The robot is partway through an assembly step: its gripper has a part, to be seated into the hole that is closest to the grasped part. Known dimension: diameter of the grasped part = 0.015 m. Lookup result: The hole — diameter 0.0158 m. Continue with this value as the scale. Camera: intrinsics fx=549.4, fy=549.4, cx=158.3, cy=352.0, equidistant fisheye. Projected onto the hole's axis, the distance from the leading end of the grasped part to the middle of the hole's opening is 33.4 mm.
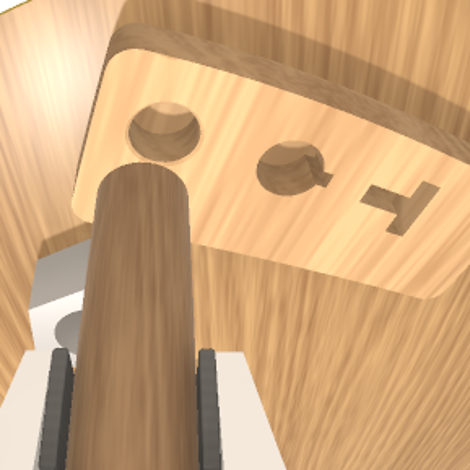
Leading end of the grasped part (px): x=142, y=199
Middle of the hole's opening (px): x=164, y=135
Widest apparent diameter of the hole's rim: 72 px
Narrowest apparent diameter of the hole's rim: 59 px
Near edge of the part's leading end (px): x=140, y=162
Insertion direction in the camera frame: [-0.02, -0.82, 0.57]
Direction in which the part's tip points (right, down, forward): [0.01, -0.82, 0.57]
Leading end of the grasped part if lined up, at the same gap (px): x=169, y=238
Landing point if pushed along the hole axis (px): x=143, y=100
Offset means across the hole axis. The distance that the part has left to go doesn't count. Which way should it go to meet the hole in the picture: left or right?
Right
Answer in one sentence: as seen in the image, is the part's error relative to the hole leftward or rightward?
Its error is leftward.
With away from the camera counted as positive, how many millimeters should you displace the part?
9.0 mm
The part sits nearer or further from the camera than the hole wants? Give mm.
Nearer, 9.0 mm.
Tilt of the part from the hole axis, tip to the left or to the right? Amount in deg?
Right, 1 degree
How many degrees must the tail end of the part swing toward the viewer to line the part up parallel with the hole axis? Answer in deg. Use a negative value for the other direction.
0
